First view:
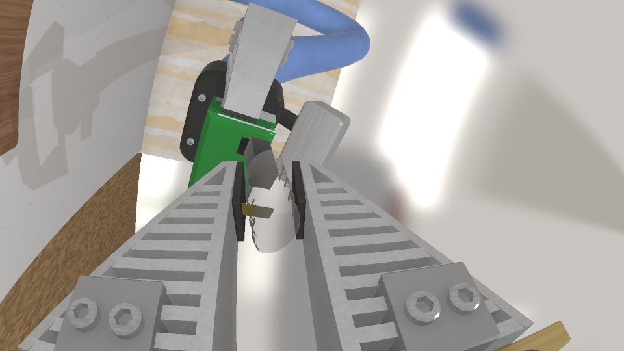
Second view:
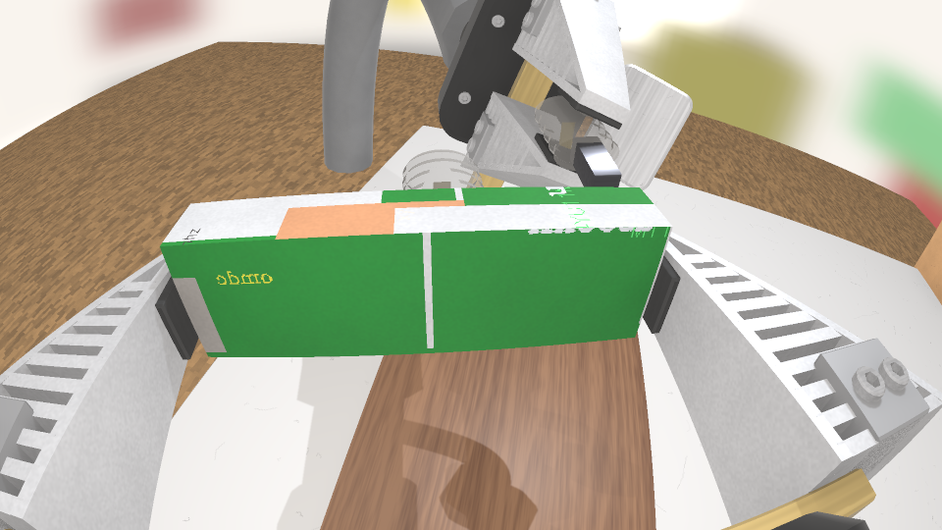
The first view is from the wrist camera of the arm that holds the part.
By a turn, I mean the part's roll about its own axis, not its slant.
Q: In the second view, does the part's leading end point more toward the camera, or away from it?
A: Toward
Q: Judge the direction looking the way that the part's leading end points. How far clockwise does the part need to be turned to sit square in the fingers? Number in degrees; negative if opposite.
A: -24
